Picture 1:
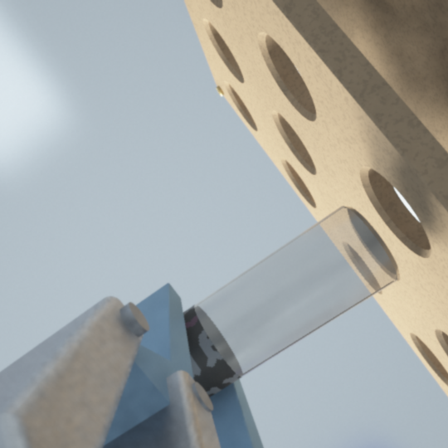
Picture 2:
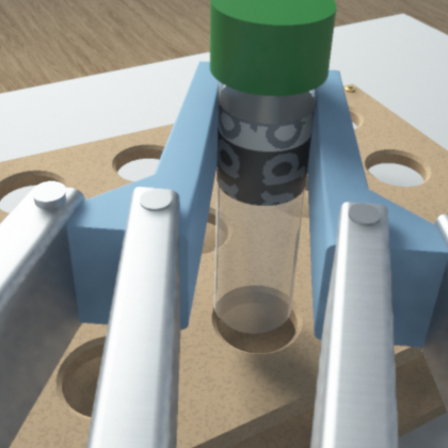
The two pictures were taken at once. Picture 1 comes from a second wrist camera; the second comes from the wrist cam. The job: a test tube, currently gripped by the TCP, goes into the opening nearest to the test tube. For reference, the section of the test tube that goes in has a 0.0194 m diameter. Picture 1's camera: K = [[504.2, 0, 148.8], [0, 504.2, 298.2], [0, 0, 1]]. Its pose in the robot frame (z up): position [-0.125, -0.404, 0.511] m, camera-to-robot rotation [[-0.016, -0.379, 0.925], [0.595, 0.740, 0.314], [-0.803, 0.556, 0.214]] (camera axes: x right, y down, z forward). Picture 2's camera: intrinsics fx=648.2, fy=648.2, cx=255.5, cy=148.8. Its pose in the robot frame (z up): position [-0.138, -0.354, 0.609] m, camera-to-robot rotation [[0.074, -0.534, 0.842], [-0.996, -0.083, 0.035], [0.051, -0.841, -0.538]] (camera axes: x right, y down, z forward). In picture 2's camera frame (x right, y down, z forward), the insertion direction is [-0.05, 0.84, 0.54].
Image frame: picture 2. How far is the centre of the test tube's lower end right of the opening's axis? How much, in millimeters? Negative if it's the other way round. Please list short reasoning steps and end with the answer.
Tip at (252, 306), opening at (257, 317)
Gap along the axis ≈ 7.2 mm
Pushed straight in, it lands at (251, 326)
Its miss has a component of 5.3 px left
Scale that way ≈ 3.88 px/mm
Offset = 5.3 / 3.88 = 1.4 mm
=> -1.4

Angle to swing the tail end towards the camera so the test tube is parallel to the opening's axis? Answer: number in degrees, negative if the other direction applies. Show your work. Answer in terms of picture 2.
If it were straight, the test tube would be seen about 44° from end-on
It's seen about 44° from end-on
Its tail end leans 44 - 44 = 0°
=> 0

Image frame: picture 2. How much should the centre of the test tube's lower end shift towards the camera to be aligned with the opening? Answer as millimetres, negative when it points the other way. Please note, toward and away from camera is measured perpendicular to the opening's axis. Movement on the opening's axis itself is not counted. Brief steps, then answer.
Picture 2: tip at (252, 306), opening at (257, 317)
Picture 1: tip at (372, 240), opening at (393, 212)
Let g be the gap along the axis, d the offset away from picture 2's camera, and s the offset to the right in picture 2
s ≈ -1.4 mm
In picture 2 it looks 2.7 mm out along the axis: 0.68 g + 0.73 d = 2.7
In picture 1 it looks 6.5 mm out along the axis: 0.97 g + 0.22 d - 0.1 s = 6.5
Solving: g = 7.2 mm, d = -3.1 mm
=> -3.1
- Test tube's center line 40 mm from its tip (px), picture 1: (215, 342)
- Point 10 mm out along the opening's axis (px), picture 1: (352, 239)
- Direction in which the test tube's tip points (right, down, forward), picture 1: [0.80, -0.56, -0.21]
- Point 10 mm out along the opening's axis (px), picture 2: (259, 289)
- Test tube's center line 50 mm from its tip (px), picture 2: (264, 135)
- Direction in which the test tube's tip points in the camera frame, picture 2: [-0.05, 0.84, 0.54]
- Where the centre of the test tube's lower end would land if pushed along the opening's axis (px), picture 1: (403, 220)

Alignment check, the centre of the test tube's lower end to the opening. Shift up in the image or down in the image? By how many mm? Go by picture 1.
Up, 2.5 mm

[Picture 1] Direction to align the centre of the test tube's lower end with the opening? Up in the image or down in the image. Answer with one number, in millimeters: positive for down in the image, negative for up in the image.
-2.5
